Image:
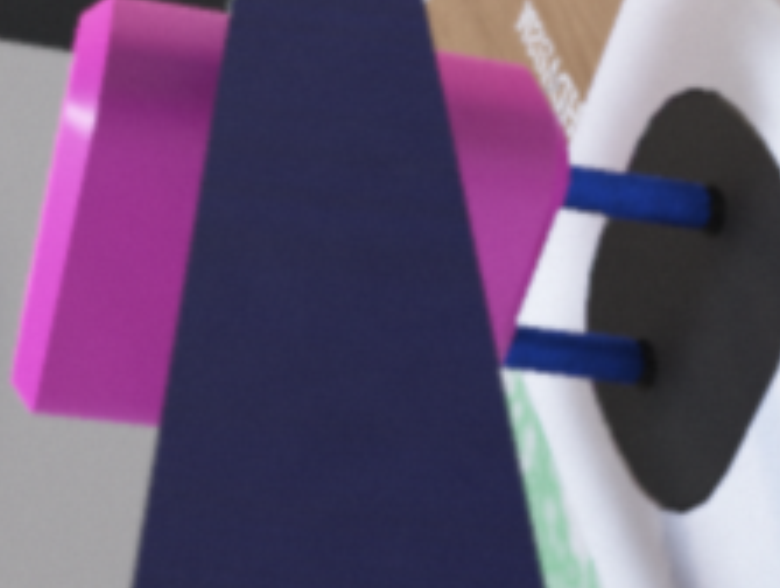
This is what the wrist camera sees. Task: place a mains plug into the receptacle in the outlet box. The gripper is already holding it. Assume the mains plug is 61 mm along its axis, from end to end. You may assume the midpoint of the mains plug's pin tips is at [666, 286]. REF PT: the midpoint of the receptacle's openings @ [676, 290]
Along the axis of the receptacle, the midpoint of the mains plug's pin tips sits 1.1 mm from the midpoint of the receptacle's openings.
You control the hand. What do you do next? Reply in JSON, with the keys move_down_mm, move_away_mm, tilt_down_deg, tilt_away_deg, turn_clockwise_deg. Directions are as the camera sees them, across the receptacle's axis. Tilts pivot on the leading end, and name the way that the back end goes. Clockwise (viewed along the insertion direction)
{"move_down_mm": 0.2, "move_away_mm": 0.1, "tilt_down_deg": 0, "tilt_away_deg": 0, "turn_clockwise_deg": 0}
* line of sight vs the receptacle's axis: 59°
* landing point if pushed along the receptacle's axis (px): [676, 288]
